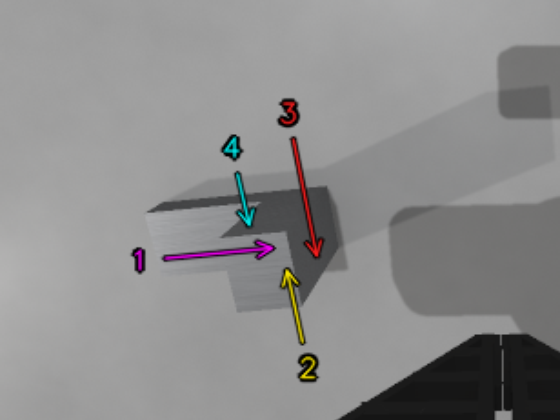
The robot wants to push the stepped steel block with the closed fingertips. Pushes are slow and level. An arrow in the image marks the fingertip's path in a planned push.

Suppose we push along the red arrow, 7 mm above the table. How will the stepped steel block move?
It slides, and turns clockwise by about 40° (seen from above).
